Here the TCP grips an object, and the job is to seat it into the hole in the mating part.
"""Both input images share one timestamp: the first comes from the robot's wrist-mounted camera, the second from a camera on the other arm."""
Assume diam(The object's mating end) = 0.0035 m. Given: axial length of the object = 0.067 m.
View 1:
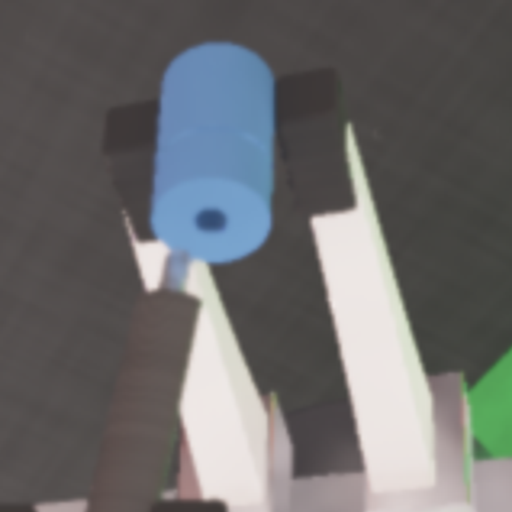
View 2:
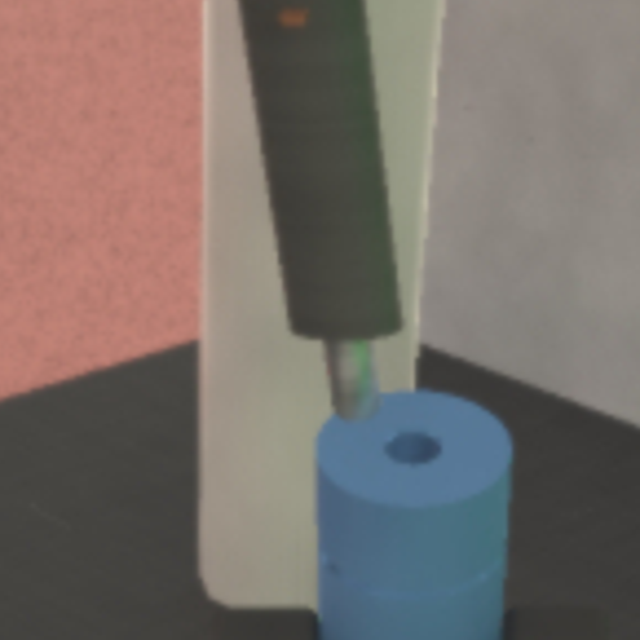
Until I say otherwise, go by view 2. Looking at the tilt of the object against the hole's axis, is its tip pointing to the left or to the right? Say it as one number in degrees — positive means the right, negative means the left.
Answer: 6.4

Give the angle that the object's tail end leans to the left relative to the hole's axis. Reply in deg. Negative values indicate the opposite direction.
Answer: 6.4

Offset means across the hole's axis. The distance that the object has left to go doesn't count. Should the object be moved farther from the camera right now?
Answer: Yes

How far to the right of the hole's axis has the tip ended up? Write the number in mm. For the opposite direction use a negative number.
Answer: -4

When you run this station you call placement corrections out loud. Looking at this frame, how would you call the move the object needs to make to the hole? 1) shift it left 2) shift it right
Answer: 2
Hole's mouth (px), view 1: (210, 221)
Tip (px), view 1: (179, 257)
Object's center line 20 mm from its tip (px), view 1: (150, 387)
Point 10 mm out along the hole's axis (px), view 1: (207, 284)
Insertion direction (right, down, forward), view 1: [0.09, -0.86, 0.51]
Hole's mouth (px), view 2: (413, 446)
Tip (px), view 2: (357, 410)
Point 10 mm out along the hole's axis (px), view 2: (415, 329)
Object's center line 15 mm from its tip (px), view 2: (331, 220)
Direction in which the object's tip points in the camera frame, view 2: [0.11, 0.75, 0.65]
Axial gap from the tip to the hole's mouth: 4 mm
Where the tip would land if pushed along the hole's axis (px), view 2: (357, 455)
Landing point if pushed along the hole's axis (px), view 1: (180, 232)

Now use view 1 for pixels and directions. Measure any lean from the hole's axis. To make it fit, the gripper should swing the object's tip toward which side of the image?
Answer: Left
